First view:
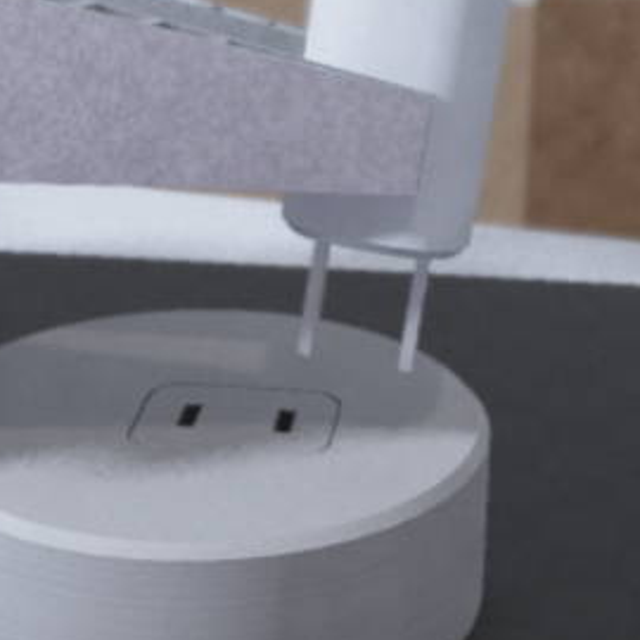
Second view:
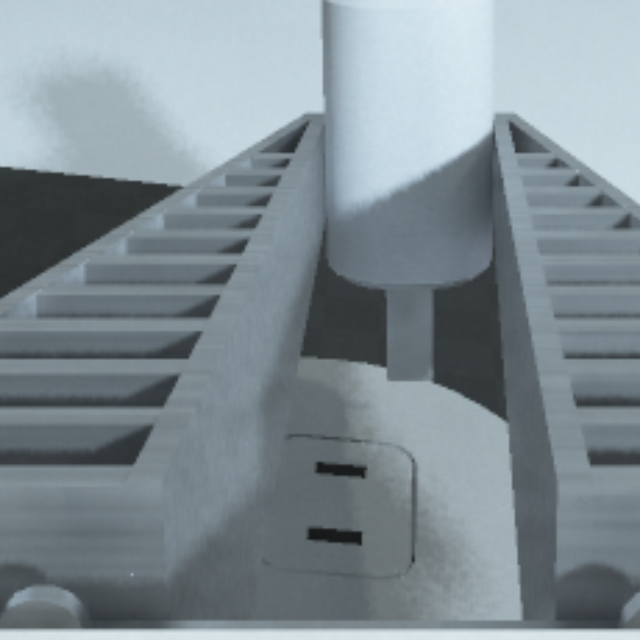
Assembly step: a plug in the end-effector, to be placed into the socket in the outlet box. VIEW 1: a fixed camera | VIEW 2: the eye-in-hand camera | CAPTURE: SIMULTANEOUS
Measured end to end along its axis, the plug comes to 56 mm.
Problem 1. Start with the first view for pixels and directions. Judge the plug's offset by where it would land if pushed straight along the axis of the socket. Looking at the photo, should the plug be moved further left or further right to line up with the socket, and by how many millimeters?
Further left, 15.1 mm
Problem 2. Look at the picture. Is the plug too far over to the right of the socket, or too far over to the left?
right
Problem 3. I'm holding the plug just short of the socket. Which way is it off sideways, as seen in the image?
Right.
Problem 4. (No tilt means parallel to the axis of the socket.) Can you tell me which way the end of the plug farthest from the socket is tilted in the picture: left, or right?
Right
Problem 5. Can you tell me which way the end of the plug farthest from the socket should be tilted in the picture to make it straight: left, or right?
Left
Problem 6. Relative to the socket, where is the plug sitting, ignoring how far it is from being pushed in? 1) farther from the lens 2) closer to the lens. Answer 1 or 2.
2
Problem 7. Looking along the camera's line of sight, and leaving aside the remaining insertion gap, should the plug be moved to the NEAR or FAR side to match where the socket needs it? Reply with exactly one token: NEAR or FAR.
FAR
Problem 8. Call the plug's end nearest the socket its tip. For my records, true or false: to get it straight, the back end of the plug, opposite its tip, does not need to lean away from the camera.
True
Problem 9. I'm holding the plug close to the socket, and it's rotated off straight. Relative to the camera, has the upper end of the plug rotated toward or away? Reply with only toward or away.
away
